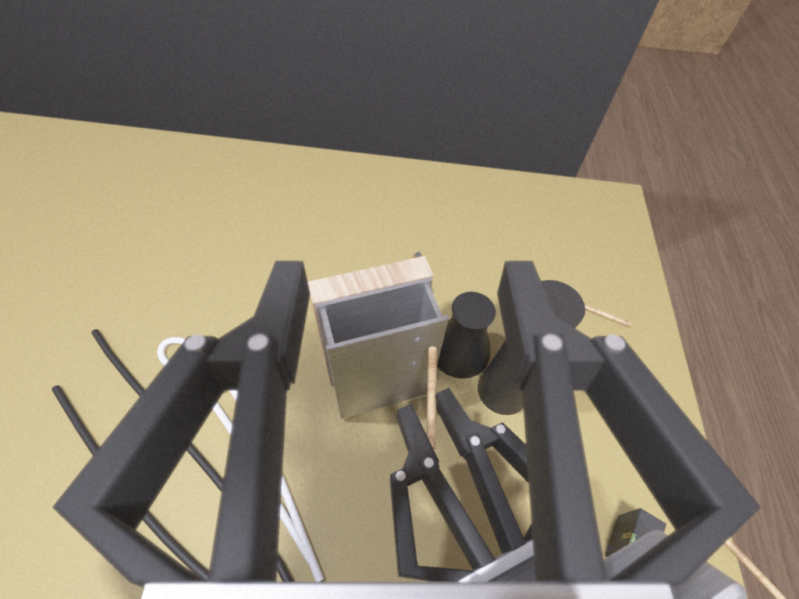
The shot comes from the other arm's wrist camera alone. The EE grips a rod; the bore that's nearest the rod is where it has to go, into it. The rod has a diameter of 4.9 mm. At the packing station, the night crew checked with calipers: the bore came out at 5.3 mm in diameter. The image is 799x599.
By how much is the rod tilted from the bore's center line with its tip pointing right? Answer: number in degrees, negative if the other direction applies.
20
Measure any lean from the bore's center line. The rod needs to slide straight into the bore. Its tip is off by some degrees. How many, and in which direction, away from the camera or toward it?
5 degrees, away from the camera.
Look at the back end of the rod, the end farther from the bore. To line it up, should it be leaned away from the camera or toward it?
Away
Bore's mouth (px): (418, 339)
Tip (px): (432, 348)
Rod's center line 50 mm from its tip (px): (431, 433)
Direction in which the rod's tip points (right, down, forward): [0.06, -0.83, 0.55]
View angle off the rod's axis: 63 deg
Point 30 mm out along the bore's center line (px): (435, 384)
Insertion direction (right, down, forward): [-0.30, -0.80, 0.52]
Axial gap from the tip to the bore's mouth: 8.1 mm
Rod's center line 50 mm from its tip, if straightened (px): (464, 429)
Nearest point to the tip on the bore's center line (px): (422, 351)
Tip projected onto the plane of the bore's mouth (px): (428, 336)
